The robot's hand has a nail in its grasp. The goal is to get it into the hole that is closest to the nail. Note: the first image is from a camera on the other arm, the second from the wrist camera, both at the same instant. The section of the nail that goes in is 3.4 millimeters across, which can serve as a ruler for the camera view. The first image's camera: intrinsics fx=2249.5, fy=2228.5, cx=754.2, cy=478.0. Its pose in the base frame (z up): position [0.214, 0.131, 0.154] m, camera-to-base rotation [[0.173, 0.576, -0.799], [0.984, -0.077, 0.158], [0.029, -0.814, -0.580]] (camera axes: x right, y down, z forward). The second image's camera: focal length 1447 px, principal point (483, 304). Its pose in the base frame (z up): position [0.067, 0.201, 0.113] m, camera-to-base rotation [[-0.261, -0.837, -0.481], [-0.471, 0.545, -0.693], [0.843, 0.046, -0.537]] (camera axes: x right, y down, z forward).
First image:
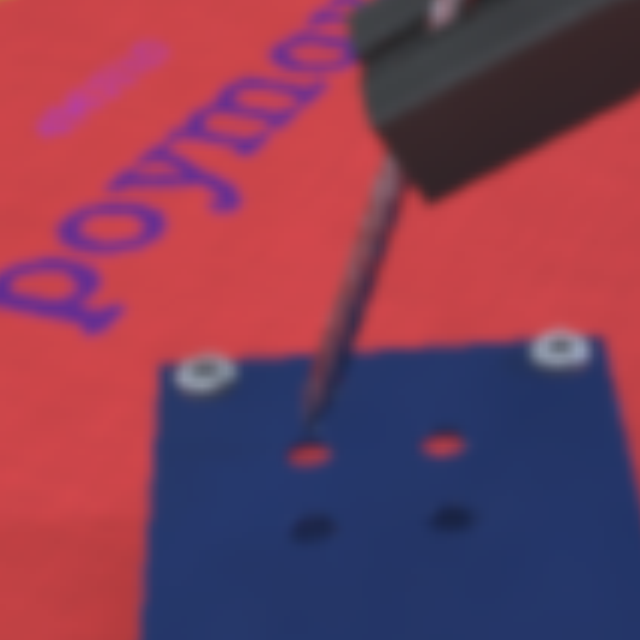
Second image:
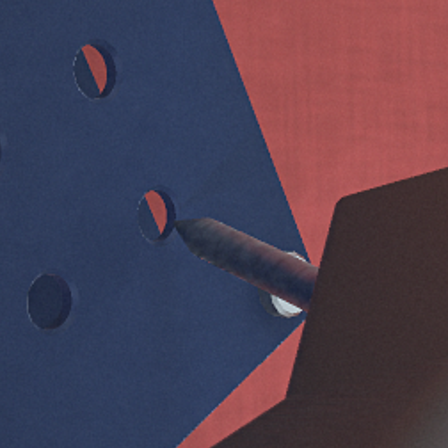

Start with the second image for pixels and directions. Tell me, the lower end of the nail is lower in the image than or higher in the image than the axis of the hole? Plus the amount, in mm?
lower, 0.6 mm
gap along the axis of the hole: 1.5 mm
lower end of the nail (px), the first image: (307, 432)

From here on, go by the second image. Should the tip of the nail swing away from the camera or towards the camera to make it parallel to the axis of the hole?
towards
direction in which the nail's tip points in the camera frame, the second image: [-0.63, -0.27, 0.73]
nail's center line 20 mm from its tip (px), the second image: (299, 283)
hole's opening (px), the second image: (160, 215)
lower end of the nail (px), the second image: (175, 223)
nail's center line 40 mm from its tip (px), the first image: (424, 89)
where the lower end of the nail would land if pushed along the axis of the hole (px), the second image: (163, 223)
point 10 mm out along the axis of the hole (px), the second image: (246, 217)

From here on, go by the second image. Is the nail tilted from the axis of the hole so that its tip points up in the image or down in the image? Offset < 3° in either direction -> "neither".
up
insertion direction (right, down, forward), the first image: [-0.03, 0.81, 0.58]
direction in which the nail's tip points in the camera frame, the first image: [-0.37, 0.81, 0.45]
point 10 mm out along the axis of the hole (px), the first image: (299, 367)
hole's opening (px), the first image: (308, 448)

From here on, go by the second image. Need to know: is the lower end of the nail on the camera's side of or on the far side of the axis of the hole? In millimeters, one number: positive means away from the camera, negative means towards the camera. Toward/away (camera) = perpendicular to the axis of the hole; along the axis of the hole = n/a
0.4
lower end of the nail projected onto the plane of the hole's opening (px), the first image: (308, 444)
